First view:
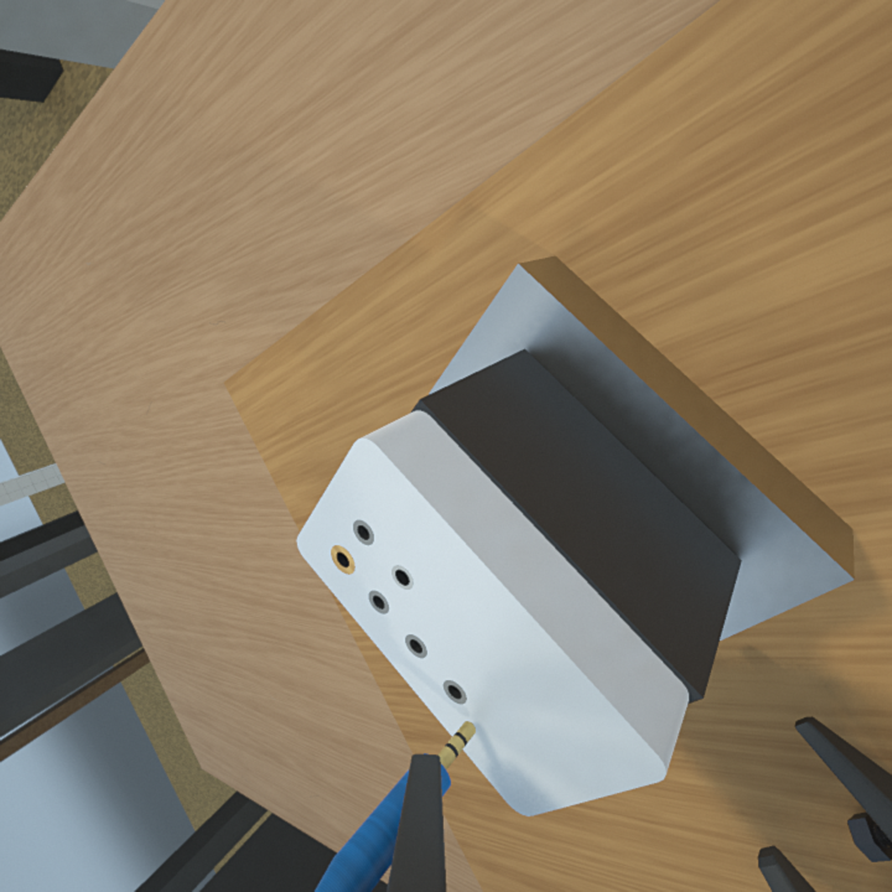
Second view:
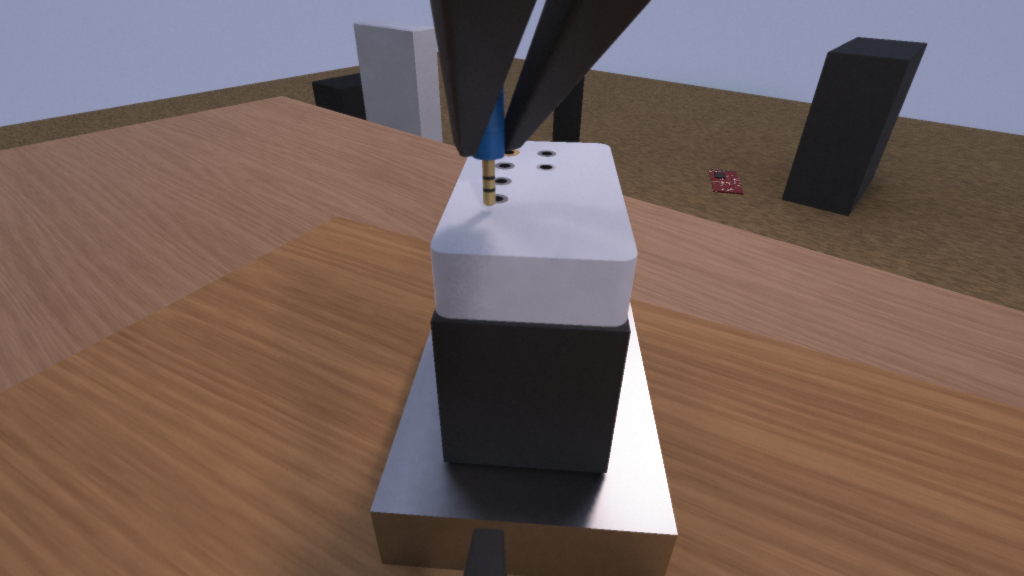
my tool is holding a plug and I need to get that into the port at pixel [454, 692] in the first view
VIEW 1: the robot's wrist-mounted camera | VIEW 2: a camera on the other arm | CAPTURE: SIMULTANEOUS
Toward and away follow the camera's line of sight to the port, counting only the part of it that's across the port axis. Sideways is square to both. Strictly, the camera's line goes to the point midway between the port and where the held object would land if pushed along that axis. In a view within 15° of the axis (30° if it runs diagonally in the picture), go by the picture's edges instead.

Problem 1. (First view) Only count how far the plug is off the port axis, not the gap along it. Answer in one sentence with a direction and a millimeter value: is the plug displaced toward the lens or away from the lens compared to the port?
It is displaced 3 mm away from the lens.
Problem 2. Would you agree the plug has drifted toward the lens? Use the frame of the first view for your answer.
No
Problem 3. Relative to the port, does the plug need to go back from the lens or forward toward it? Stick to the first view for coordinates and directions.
Forward toward the lens, 3 mm.
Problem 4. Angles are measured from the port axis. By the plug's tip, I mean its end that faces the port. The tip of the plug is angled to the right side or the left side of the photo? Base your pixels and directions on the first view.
It is angled to the right side.
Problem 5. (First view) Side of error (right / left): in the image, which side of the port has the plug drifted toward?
Right
